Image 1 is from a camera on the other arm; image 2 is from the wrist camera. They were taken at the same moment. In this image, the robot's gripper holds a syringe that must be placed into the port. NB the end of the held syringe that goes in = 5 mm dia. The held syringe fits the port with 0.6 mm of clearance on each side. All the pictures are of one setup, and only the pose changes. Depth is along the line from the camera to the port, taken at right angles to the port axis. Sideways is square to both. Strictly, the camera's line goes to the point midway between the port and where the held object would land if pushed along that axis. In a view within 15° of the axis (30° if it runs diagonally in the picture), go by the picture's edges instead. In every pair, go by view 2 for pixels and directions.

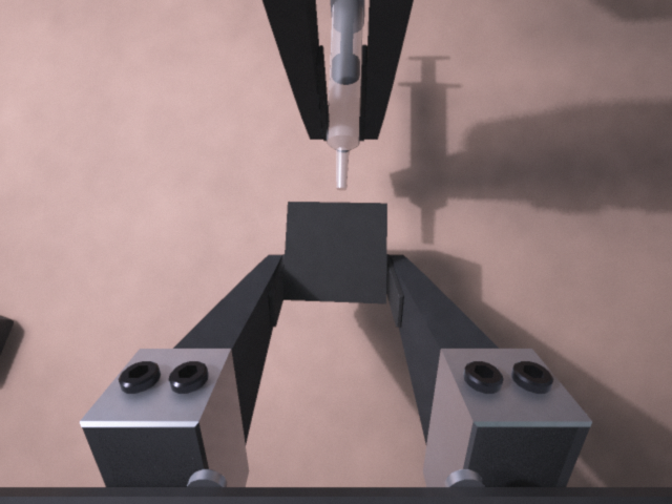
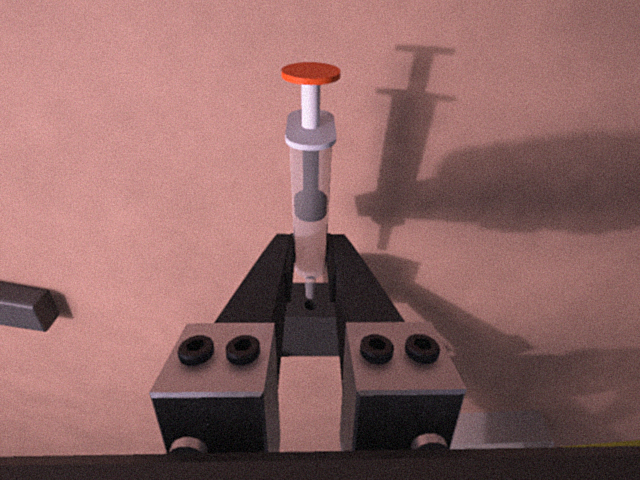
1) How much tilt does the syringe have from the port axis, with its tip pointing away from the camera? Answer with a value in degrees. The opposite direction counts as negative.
0
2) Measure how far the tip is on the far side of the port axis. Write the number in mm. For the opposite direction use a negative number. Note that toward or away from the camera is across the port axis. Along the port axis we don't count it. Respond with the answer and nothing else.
0.0
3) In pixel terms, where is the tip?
[310, 295]

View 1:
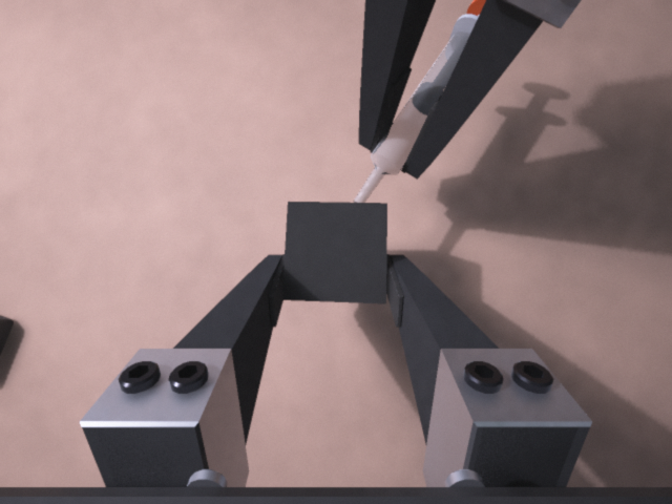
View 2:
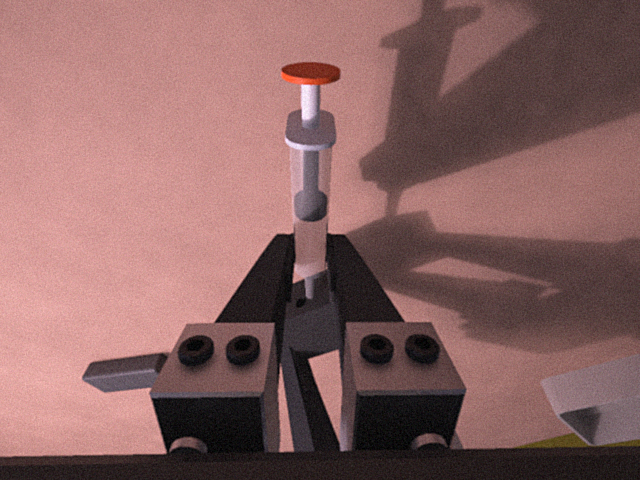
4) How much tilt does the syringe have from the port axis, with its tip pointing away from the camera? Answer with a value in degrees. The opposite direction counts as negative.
+20
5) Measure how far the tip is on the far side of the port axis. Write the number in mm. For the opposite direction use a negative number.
-3.4
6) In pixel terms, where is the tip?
[310, 295]

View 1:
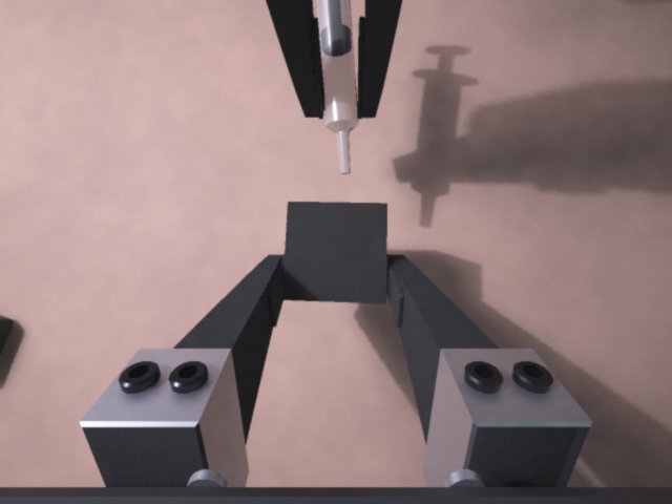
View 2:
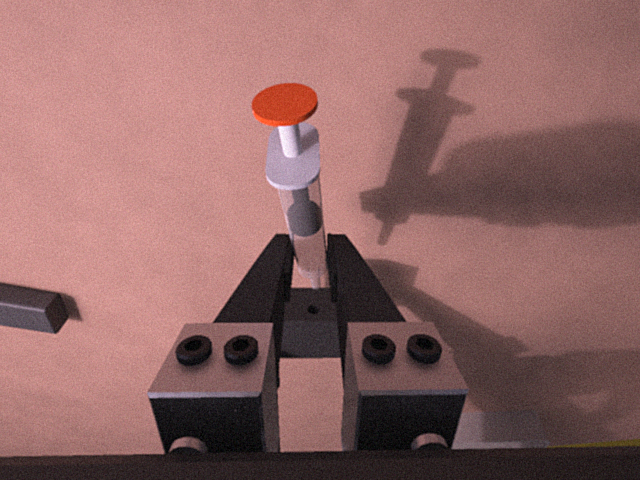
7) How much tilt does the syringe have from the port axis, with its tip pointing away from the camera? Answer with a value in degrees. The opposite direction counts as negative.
+13
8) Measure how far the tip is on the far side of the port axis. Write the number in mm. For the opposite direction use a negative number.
+2.8
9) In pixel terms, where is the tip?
[316, 285]
